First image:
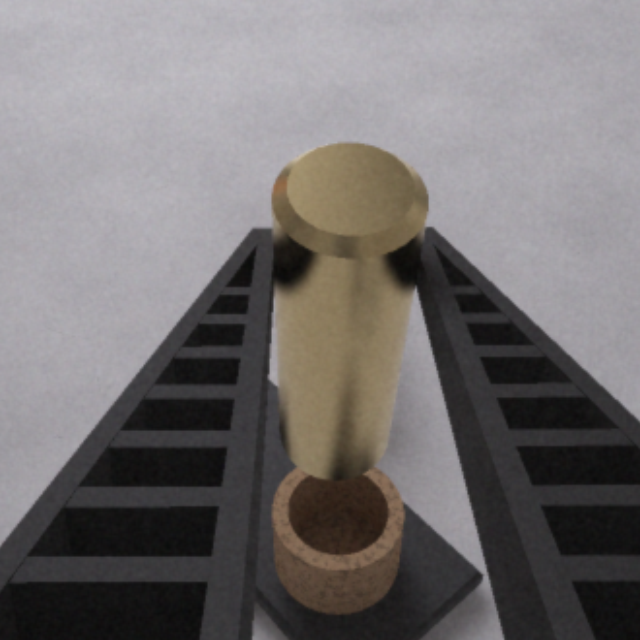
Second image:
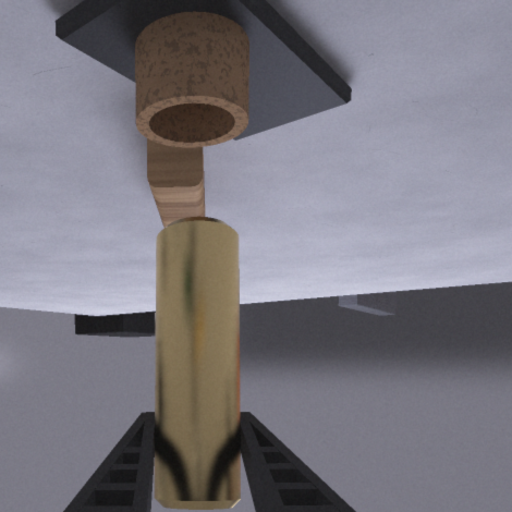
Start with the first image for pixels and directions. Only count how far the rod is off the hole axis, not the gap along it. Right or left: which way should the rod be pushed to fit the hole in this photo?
It should be pushed to the right.

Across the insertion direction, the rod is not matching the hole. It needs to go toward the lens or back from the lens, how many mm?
Back from the lens, 0.9 mm.

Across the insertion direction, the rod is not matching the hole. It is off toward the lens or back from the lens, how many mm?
Toward the lens, 0.9 mm.

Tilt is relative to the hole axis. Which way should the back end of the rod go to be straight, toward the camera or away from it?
Away from the camera, by 11°.

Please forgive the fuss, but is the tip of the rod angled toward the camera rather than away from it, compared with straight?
No

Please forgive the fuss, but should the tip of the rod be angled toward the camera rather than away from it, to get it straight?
Yes
